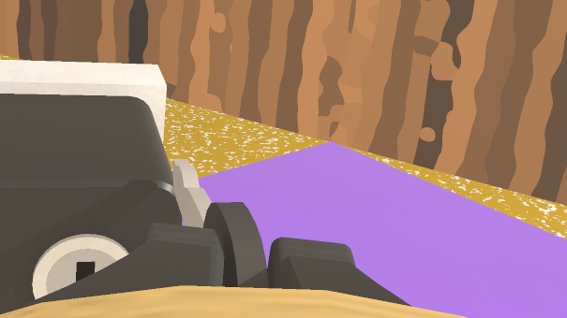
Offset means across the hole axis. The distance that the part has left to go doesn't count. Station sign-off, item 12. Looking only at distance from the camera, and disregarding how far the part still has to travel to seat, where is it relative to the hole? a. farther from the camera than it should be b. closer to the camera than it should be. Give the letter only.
b
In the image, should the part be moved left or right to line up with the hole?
Left
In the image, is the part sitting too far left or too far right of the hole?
Right
